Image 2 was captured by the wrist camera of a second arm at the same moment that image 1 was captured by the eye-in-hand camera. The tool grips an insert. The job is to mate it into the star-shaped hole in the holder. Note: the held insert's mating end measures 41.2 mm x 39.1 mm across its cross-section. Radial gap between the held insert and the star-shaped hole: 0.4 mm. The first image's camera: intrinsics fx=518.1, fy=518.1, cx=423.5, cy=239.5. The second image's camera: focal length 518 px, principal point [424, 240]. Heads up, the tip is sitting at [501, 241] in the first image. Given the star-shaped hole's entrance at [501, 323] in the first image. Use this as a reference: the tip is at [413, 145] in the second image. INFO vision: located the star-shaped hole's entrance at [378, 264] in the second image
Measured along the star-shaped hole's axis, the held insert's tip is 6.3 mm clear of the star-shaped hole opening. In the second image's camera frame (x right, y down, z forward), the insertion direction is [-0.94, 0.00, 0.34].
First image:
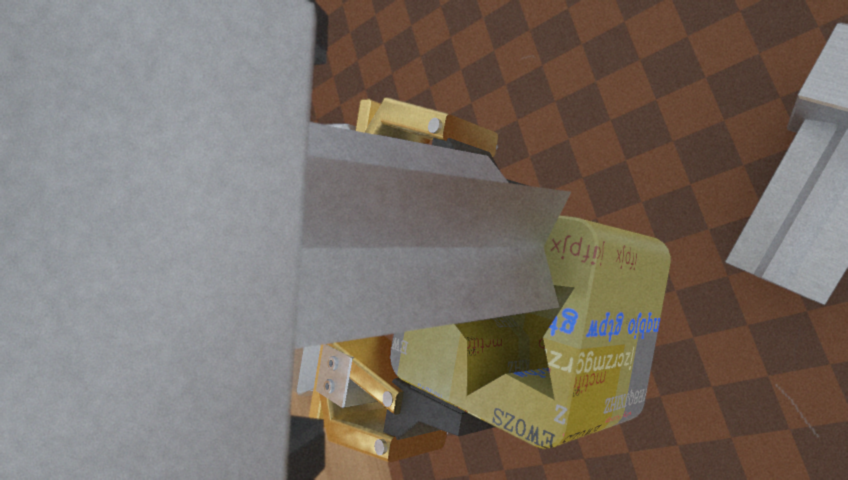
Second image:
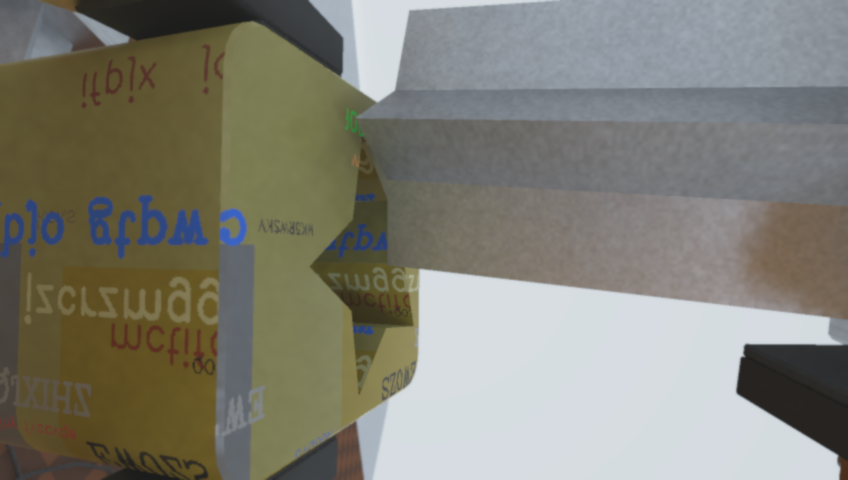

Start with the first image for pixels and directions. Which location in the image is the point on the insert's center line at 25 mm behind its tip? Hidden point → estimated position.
[428, 240]

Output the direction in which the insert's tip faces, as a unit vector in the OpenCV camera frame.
[0.72, 0.01, 0.70]

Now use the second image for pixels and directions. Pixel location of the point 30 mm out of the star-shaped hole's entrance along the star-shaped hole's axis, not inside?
[552, 267]

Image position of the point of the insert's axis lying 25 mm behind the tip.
[561, 150]

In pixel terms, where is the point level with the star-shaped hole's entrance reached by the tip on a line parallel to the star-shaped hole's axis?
[380, 147]

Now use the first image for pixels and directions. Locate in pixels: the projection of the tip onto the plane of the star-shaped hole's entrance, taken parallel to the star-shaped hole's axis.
[516, 243]

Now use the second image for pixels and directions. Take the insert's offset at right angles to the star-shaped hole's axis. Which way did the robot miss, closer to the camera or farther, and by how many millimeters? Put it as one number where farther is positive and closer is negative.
+2.3 mm

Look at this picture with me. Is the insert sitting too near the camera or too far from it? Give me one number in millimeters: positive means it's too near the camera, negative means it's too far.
-2.3 mm

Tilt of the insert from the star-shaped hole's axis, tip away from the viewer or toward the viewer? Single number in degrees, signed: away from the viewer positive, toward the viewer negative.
0.9

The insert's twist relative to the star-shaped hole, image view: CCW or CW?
CCW

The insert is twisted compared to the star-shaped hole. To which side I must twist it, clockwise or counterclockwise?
Clockwise

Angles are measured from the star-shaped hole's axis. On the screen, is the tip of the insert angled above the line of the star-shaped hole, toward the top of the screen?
Yes

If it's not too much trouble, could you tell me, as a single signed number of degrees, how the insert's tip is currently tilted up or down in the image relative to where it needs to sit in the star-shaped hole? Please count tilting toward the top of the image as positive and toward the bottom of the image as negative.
+5.2°

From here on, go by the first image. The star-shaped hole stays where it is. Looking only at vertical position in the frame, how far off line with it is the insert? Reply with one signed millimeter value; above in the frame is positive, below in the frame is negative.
+20.4 mm

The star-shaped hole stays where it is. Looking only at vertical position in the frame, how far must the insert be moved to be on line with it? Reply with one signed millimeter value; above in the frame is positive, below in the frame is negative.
-20.4 mm
